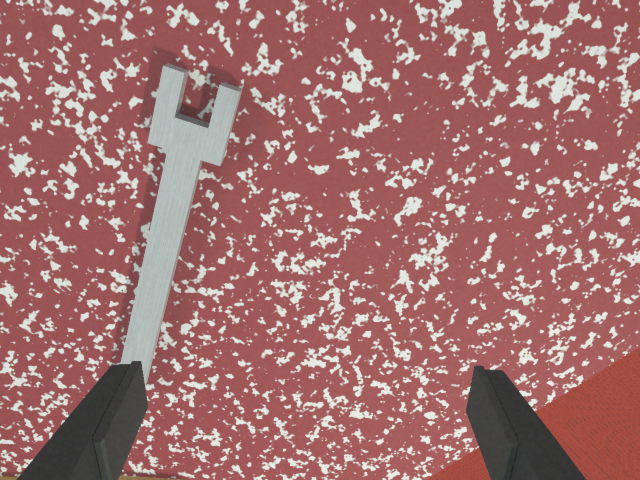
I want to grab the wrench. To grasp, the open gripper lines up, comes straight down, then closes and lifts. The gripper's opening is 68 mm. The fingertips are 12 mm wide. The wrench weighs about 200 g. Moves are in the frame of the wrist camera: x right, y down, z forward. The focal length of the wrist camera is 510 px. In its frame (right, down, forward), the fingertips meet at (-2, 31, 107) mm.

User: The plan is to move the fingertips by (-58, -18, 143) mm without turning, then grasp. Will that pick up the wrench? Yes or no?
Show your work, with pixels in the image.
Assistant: Open fingertips: (127, 265) and (266, 267)
Their height above the table: 6 mm
Way in: clear.
The fingers overlap it by 3 mm from their tips.
Width at the pads: 15 mm
Once gripped, the pads press on it about 5° from head-on.
Weight: about 200 g
Center of mass: (165, 241), 13 mm horizontally from the middle of where it's gripped
The pads can hold that.
Answer: Yes
